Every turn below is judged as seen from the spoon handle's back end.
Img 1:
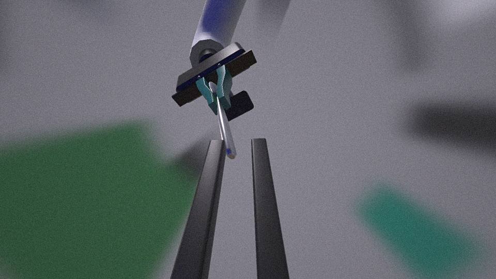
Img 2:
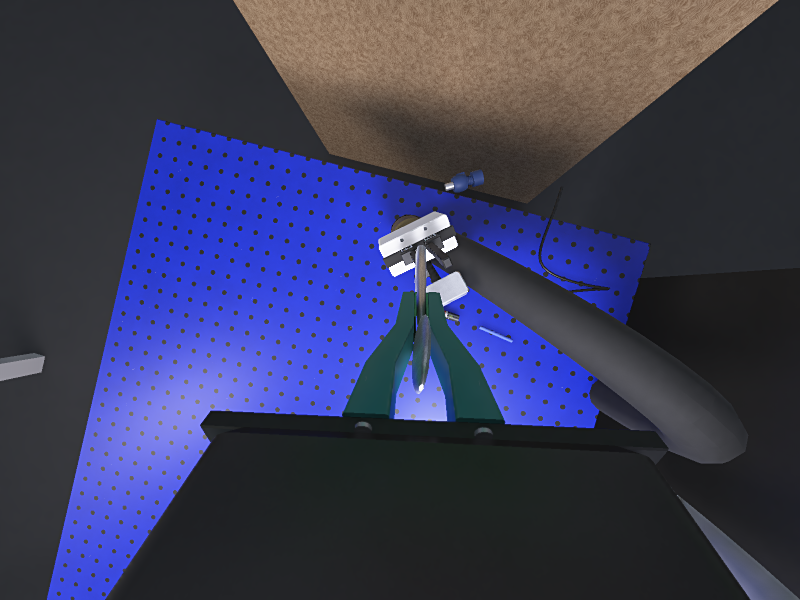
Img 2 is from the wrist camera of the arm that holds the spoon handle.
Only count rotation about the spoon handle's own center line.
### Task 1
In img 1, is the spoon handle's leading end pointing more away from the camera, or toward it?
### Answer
toward

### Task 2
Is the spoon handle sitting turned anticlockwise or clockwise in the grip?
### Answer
clockwise

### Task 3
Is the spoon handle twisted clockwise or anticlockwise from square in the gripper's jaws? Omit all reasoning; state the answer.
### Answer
clockwise
